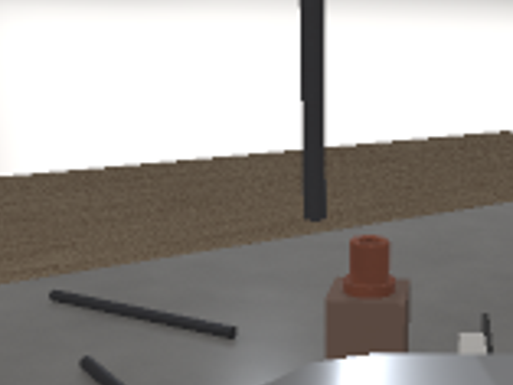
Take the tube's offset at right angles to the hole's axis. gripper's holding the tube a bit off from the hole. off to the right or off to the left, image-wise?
to the left
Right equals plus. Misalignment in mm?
-16 mm
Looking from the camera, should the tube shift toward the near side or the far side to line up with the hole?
Far side
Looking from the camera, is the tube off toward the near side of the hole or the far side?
Near side
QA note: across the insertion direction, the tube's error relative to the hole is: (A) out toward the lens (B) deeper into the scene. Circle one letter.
A
